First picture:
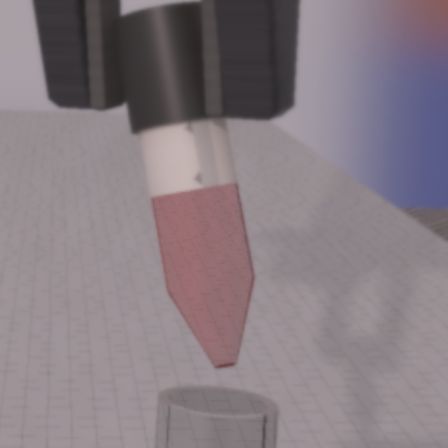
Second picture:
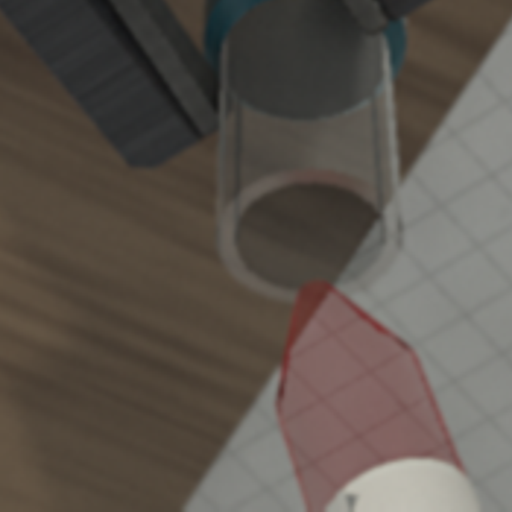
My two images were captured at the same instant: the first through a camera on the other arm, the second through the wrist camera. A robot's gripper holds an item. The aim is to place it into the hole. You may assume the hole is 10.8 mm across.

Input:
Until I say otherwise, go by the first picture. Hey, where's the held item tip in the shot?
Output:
(225, 365)
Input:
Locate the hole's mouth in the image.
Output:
(217, 400)
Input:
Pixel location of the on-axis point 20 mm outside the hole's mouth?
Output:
(228, 218)
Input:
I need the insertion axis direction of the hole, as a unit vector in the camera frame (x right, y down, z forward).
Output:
[-0.07, 1.00, -0.07]
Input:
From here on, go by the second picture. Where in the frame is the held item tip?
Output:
(314, 293)
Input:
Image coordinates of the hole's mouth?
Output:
(309, 237)
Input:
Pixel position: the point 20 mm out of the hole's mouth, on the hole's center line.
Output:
(316, 479)
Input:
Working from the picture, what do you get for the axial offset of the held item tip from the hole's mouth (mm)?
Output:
3.5 mm
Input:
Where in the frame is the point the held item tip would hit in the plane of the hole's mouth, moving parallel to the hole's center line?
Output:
(312, 255)
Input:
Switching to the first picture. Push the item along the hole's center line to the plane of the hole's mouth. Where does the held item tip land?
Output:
(223, 397)
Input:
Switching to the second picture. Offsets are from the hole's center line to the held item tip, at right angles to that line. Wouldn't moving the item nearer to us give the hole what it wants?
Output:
Yes
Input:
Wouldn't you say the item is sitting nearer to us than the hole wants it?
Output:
No
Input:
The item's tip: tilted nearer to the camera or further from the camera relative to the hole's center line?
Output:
Further
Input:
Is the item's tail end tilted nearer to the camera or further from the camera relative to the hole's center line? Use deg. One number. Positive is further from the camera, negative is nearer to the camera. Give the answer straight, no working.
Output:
-4
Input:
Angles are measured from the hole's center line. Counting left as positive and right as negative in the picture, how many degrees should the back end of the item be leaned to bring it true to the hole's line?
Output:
14°
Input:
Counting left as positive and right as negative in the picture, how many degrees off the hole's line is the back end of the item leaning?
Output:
-14°
